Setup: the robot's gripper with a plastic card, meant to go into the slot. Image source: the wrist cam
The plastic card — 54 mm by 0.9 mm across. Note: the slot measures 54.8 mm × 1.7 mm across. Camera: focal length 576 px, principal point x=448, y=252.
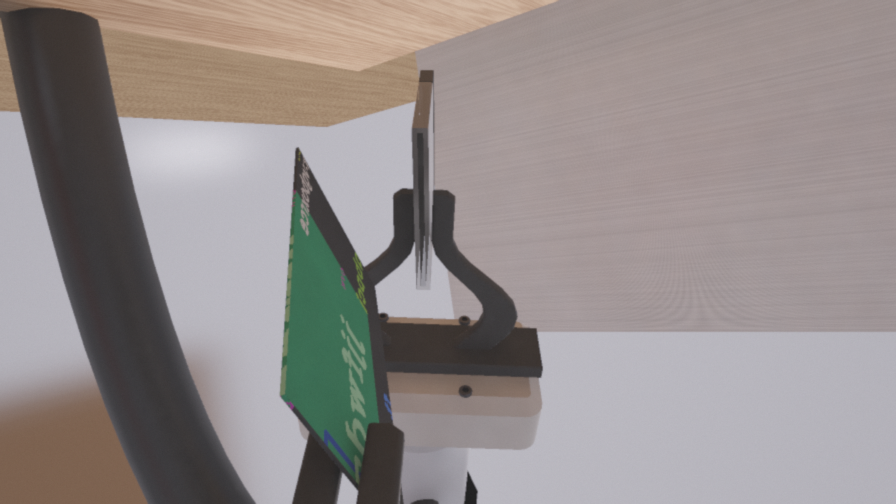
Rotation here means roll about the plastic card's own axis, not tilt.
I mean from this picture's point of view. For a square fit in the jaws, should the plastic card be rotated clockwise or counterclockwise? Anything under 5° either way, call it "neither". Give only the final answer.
Clockwise

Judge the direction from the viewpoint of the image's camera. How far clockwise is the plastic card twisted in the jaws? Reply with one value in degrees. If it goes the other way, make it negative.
-19

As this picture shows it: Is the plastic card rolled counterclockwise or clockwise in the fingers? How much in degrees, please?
Counterclockwise, 19°

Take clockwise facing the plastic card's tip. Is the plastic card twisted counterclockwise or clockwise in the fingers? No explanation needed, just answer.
Clockwise
